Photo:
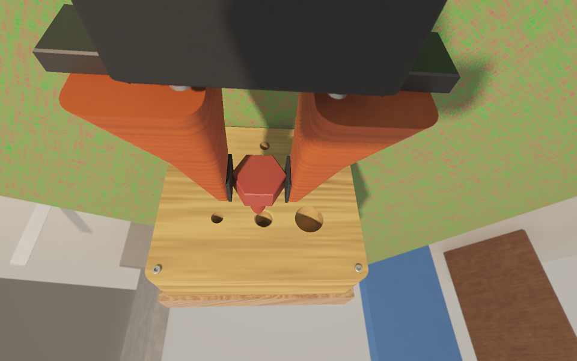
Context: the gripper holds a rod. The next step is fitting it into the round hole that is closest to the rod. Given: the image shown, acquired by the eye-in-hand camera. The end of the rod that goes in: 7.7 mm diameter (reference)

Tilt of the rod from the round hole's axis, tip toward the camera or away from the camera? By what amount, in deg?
toward, 0.3°
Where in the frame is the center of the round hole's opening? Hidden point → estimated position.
[263, 218]
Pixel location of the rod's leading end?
[257, 209]
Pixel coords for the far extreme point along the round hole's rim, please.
[264, 210]
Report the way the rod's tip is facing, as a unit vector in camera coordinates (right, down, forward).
[-0.11, 0.53, 0.84]
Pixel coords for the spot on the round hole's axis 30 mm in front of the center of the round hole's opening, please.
[265, 191]
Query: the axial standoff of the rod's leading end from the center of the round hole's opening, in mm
11.4 mm
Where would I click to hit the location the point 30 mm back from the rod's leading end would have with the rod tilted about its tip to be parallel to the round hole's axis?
[258, 178]
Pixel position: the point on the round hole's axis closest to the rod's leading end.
[264, 209]
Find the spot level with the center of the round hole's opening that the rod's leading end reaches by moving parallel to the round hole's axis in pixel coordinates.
[257, 218]
